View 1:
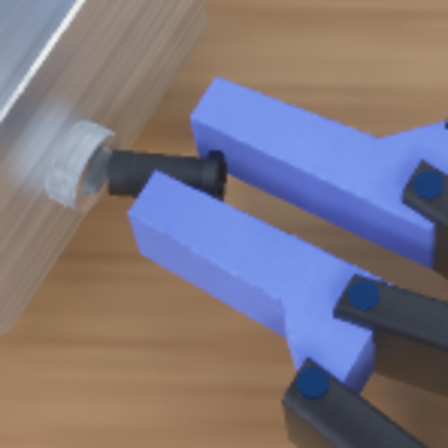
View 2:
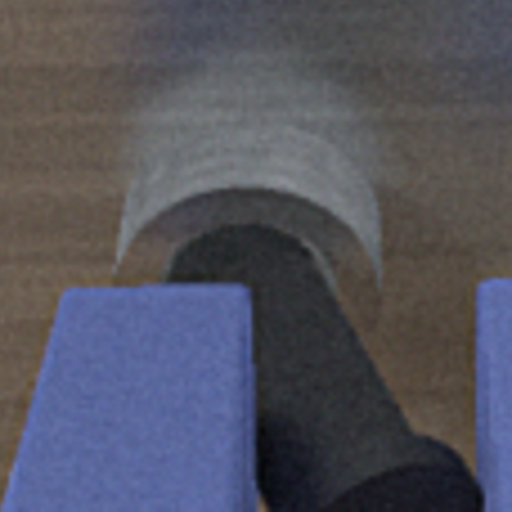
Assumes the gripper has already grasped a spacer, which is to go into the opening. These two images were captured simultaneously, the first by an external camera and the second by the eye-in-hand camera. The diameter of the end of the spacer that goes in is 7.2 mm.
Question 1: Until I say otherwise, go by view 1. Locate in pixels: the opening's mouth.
(98, 173)

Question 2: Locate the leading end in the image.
(112, 172)

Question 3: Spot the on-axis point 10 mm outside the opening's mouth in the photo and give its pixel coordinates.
(153, 199)

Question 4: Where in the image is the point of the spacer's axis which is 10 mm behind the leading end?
(176, 178)

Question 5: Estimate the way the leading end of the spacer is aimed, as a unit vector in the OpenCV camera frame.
[-0.99, -0.10, 0.12]

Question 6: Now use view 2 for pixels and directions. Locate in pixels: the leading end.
(259, 315)

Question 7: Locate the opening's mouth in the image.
(246, 300)

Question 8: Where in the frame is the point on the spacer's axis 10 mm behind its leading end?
(331, 453)

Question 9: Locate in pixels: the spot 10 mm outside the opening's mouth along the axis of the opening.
(238, 450)

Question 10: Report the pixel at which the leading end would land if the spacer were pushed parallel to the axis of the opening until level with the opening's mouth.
(261, 283)

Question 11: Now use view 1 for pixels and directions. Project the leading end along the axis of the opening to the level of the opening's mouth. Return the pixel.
(100, 166)

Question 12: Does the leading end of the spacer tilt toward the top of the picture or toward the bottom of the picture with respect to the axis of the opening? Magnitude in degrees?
20° down

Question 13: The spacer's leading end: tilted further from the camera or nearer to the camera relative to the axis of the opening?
Nearer

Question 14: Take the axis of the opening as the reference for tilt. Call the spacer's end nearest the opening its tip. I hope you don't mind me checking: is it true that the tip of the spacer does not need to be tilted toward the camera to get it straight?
Yes

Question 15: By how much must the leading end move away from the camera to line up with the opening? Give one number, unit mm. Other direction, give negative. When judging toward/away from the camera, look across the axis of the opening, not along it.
0.7

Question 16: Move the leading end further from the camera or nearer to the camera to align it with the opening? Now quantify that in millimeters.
0.7 mm further

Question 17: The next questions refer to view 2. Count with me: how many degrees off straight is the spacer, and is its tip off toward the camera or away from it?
3 degrees, away from the camera.
